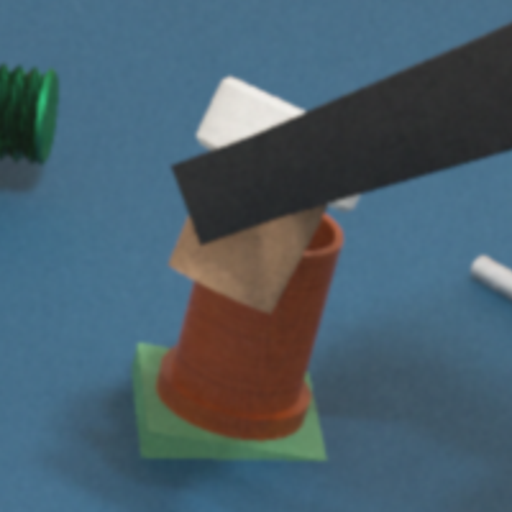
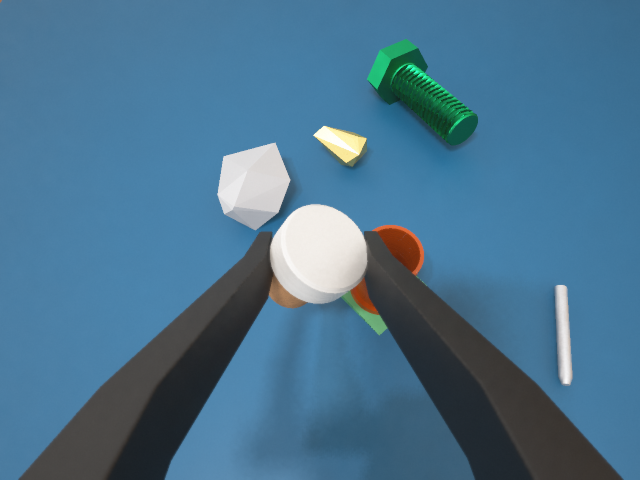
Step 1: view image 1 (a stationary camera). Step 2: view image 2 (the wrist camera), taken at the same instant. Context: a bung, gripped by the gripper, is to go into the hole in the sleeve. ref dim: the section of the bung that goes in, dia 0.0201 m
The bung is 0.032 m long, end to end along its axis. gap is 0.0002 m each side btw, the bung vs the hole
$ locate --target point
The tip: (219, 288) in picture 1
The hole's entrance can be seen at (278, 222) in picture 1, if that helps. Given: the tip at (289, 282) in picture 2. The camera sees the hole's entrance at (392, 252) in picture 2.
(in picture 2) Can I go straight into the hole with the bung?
Not yet. Swing the bung's rear end 23.8° to the left and 5.0° nearer to the camera, pivoting on its tip. Move the bung 35.4 mm to the right and 18.8 mm further from the camera. Then guide it straight in.
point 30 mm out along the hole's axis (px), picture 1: (320, 67)
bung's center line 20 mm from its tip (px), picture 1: (272, 177)
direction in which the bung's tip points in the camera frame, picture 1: [-0.43, 0.90, 0.01]
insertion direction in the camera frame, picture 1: [-0.24, 0.89, 0.39]
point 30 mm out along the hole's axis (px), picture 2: (408, 212)
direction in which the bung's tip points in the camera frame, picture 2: [-0.41, 0.42, 0.81]
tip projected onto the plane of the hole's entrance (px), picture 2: (290, 286)
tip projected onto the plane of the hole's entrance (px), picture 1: (214, 309)
